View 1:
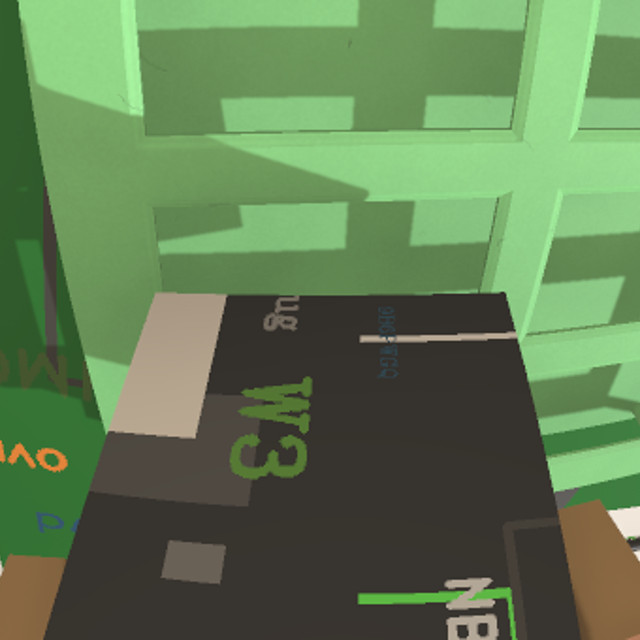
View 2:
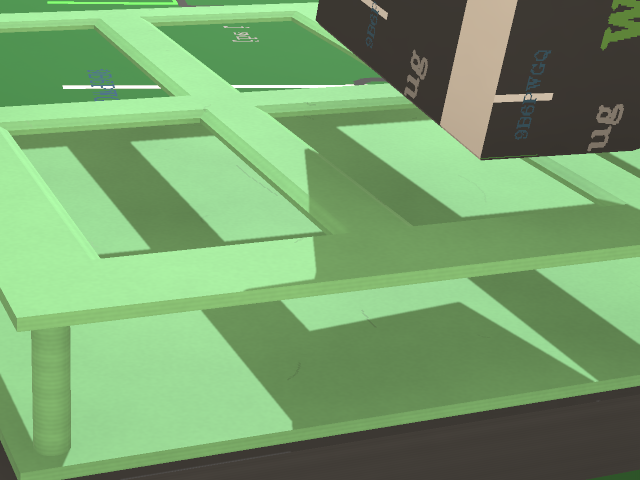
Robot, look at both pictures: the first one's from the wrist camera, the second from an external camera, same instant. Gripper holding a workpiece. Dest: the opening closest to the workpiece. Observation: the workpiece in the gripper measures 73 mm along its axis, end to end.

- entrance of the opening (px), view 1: (328, 287)
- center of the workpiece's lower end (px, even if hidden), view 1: (330, 357)
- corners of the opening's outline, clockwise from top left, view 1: (152, 210), (501, 199), (469, 345), (171, 360)
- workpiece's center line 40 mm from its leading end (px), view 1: (320, 565)
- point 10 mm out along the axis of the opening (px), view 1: (335, 323)
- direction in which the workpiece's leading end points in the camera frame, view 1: [0.08, -0.52, 0.85]
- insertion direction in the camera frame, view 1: [-0.07, -0.47, 0.88]
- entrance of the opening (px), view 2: (426, 151)
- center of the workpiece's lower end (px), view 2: (467, 84)
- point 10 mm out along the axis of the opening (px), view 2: (431, 95)
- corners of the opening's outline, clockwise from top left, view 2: (267, 108), (435, 97), (611, 200), (414, 220)
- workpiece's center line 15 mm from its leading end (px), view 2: (486, 2)
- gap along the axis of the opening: 12 mm
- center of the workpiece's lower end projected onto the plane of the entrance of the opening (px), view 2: (461, 149)
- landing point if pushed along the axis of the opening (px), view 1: (323, 314)

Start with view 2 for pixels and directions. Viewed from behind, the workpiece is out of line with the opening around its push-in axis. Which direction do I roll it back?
Clockwise

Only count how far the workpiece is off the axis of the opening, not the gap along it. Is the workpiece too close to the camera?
No.

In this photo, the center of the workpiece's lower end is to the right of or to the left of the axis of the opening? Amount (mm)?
right, 6 mm

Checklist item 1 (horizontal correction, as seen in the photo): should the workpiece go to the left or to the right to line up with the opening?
Left

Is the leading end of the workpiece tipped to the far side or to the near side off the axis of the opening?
far side

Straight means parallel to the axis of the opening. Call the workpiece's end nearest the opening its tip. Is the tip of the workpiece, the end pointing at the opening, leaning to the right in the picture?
No
